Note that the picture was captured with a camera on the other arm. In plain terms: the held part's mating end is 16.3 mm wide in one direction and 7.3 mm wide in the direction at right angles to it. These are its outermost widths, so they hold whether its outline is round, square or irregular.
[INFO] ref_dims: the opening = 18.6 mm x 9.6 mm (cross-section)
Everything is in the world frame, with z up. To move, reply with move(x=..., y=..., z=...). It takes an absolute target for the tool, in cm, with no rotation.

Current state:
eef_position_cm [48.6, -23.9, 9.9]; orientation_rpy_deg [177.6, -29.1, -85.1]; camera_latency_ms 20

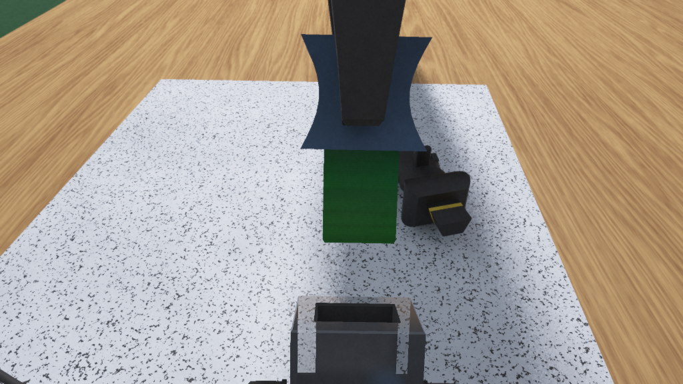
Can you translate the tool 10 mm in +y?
move(x=48.6, y=-22.9, z=9.9)
